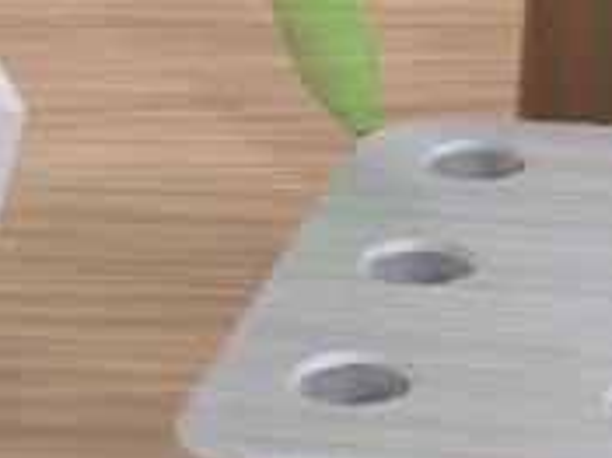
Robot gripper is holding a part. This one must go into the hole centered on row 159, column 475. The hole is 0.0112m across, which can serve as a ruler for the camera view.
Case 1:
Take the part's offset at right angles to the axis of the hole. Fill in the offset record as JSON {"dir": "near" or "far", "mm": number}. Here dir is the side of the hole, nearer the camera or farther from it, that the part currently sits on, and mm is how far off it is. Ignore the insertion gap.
{"dir": "far", "mm": 3.5}
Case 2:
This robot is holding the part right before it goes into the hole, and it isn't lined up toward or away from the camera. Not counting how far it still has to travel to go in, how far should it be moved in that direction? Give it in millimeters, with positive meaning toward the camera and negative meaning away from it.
+3.5 mm
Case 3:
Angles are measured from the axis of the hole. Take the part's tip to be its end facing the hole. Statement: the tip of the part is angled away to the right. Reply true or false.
true
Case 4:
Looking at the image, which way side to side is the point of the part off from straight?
Right
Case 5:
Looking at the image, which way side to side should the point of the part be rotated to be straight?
Left
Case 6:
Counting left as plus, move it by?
-12.6 mm
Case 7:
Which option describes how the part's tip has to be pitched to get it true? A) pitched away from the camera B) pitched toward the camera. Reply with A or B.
A
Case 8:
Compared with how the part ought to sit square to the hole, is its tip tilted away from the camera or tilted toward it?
Toward it
